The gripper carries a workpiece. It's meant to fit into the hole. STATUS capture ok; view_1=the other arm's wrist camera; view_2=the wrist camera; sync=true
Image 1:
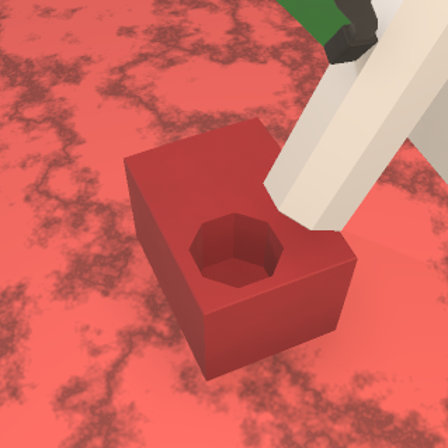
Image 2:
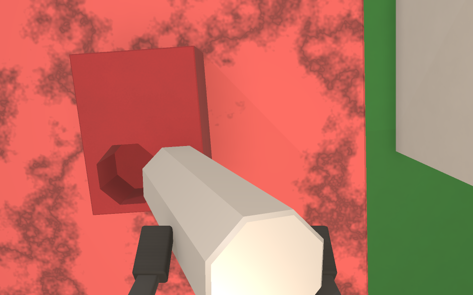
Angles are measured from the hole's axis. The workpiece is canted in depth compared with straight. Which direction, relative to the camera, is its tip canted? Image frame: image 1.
Toward the camera

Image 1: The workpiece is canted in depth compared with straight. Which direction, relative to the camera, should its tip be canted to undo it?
Away from the camera

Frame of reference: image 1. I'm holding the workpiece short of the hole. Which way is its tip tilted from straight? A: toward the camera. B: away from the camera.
A

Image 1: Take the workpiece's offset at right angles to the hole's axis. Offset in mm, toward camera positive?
-16.3 mm

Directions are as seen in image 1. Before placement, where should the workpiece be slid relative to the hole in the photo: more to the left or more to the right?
It should be slid more to the left.

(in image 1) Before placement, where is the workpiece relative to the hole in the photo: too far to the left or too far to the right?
It's too far to the right.

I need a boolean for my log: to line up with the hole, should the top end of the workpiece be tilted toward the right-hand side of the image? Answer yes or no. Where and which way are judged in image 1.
no
